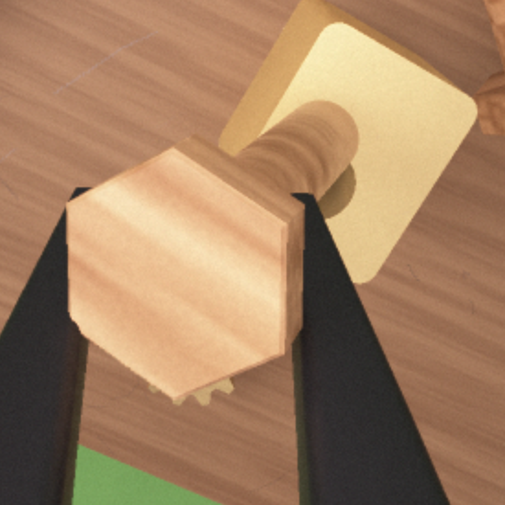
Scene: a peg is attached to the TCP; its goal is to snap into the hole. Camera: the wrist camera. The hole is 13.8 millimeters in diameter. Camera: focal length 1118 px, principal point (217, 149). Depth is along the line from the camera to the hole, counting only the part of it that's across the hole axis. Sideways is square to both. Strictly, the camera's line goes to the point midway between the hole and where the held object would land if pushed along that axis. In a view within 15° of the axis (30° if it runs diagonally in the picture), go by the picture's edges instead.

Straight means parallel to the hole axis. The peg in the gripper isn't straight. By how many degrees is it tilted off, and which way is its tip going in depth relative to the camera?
8°, tip away from the camera
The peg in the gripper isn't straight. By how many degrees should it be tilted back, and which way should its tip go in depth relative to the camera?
8°, tip toward the camera
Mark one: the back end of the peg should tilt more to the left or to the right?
right
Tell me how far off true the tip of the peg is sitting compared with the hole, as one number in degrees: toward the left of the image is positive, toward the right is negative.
-16°
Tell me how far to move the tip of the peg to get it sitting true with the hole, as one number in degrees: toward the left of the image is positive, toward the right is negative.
16°
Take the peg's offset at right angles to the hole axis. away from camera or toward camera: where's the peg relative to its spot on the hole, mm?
toward camera, 8.3 mm
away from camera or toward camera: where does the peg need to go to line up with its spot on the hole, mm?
away from camera, 8.3 mm
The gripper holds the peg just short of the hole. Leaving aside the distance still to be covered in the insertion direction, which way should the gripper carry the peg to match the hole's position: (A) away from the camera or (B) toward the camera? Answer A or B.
A
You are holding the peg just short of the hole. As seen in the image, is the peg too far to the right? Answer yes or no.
Yes
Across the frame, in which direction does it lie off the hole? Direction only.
right
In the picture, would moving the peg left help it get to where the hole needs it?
Yes
